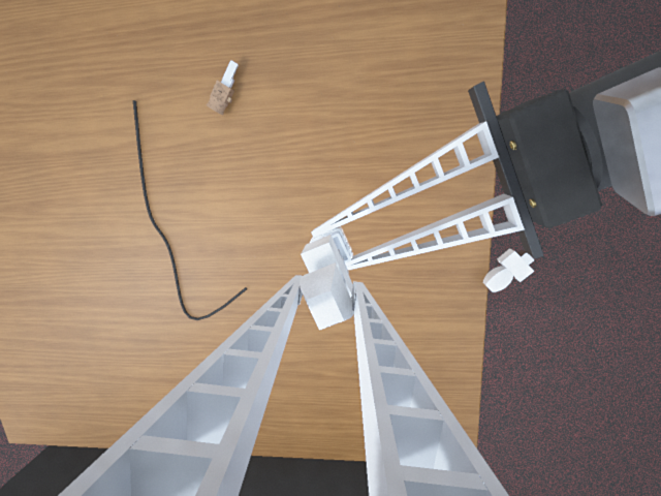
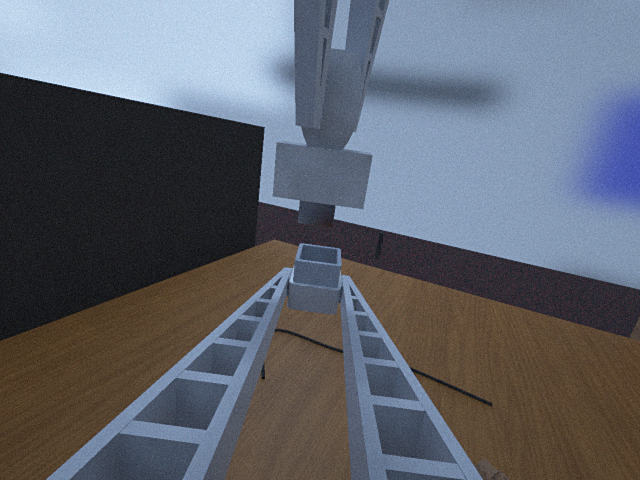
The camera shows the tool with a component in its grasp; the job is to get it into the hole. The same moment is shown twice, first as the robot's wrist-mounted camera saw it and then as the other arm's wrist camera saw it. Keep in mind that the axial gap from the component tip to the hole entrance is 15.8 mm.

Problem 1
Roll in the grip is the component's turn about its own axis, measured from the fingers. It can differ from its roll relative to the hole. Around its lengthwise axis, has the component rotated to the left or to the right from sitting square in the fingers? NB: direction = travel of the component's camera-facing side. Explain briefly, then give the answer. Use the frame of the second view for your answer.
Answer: Across its tip, its midline runs from (300, 218) to (332, 222)
Square in the fingers, that would run from (303, 216) to (329, 224)
So it's rolled about 29° to the right
Answer: right
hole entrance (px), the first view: (331, 253)
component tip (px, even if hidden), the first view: (332, 264)
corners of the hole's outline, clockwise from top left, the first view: (313, 247), (337, 236), (348, 259), (324, 270)
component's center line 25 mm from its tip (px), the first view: (330, 277)
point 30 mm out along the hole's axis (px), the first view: (329, 266)
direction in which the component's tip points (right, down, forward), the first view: [0.05, -0.23, 0.97]
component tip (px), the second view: (316, 220)
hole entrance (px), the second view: (319, 254)
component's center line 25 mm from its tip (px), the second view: (323, 163)
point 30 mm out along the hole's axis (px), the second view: (327, 190)
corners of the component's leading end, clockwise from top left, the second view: (303, 214), (333, 218), (331, 227), (298, 222)
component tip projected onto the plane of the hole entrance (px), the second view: (312, 253)
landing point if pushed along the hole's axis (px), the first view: (332, 257)
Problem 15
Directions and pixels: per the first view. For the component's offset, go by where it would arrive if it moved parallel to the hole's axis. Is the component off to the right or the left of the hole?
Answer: It's off to the right.
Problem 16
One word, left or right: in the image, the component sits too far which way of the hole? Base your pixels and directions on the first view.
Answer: right
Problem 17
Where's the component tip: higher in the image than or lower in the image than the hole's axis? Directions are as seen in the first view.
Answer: lower
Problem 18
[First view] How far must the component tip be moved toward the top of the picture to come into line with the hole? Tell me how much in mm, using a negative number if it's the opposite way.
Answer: 2.9
